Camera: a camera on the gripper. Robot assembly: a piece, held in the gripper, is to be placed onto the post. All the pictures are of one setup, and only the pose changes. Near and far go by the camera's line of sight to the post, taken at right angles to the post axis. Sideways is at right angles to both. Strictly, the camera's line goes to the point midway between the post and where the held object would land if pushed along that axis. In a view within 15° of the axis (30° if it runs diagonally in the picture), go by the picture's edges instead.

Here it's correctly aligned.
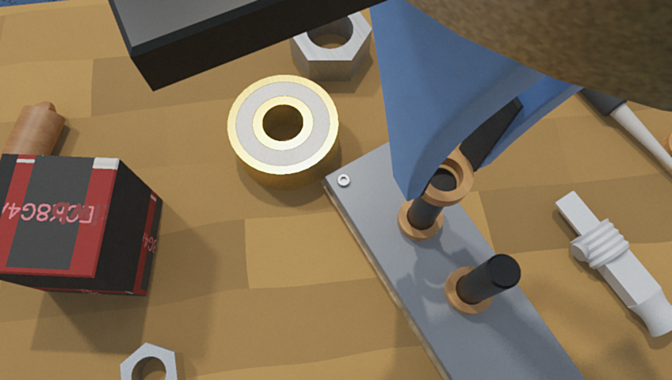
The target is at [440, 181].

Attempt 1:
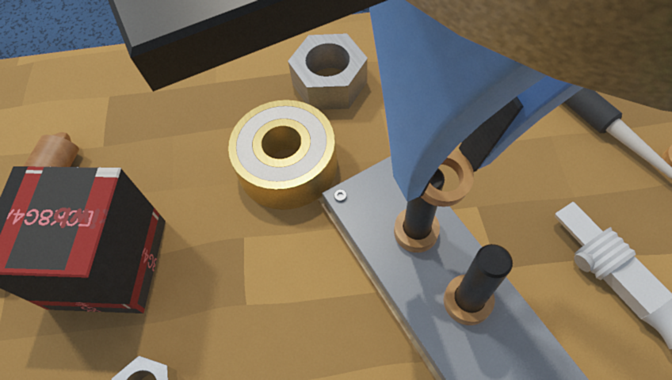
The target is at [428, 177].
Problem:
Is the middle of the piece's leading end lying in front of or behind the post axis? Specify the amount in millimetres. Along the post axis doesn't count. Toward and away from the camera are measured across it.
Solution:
1 mm in front

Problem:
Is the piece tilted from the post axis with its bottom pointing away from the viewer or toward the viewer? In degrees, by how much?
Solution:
8° away
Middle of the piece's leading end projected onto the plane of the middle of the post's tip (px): [440, 183]

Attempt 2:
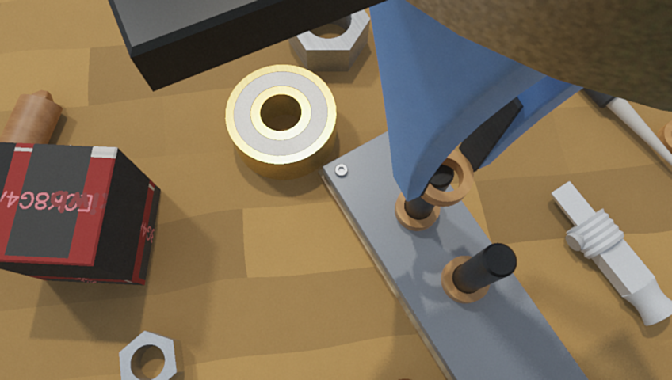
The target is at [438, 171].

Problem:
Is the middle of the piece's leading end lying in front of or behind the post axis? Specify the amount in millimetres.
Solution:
3 mm in front

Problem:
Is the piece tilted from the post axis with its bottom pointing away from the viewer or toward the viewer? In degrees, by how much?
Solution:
0°
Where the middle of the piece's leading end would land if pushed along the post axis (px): [440, 181]

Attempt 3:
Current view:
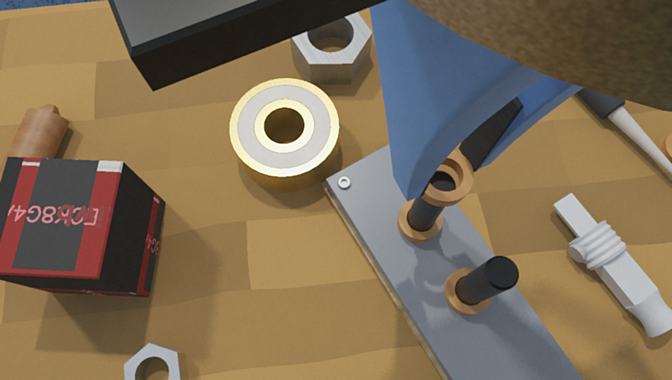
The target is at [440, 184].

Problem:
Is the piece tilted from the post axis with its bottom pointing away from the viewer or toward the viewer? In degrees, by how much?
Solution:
0°
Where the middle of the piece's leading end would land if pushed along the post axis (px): [439, 184]

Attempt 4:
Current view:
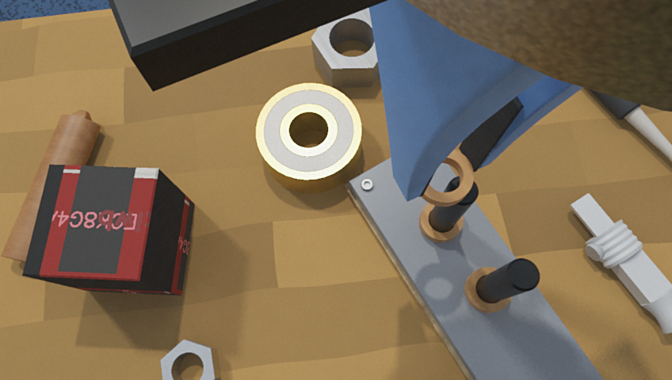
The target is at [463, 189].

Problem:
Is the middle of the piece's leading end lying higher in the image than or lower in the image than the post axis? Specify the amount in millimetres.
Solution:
0 mm

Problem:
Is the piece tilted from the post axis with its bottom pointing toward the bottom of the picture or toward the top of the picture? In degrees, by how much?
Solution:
3° up
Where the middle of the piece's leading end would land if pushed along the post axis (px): [436, 190]

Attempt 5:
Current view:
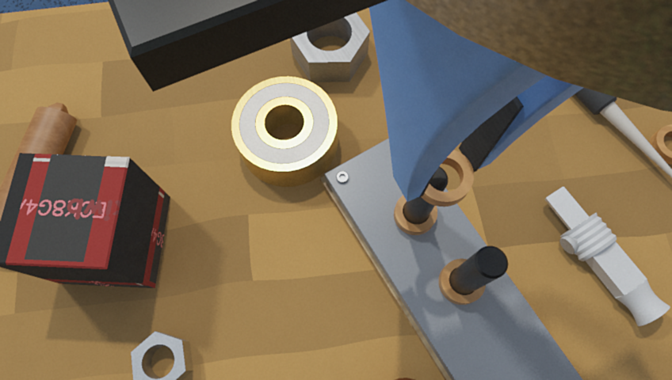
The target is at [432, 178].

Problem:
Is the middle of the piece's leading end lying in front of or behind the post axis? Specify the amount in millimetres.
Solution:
3 mm in front

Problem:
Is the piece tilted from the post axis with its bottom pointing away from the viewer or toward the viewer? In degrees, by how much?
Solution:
2° away
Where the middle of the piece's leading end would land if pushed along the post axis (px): [436, 189]

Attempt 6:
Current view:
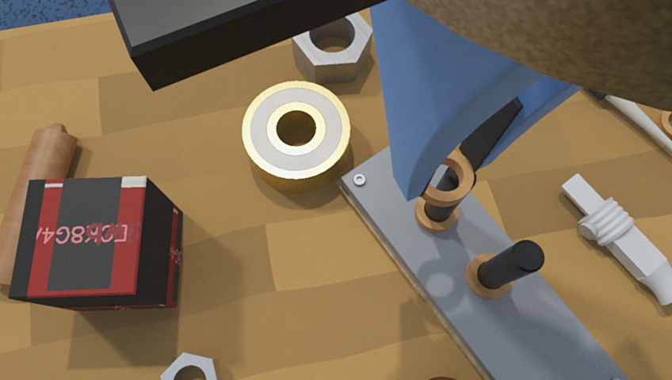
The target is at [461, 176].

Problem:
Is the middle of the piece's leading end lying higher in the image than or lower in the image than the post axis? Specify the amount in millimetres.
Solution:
4 mm lower

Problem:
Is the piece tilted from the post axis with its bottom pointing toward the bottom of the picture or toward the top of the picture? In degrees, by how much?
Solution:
1° down
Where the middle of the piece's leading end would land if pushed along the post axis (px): [436, 188]

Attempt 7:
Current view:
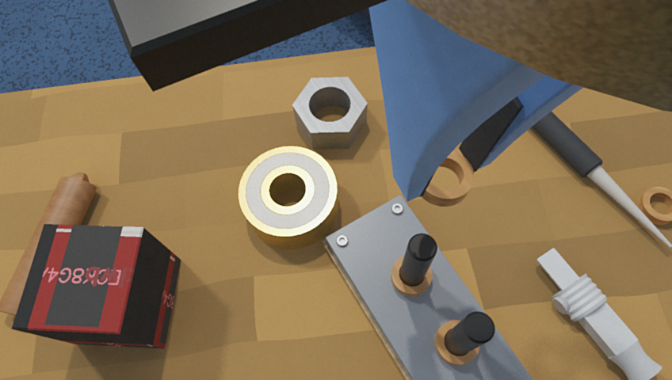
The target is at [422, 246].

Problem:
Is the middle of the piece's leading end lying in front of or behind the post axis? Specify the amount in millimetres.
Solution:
12 mm behind

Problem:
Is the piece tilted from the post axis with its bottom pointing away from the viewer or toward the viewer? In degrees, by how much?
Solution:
4° toward
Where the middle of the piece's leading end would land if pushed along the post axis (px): [429, 216]
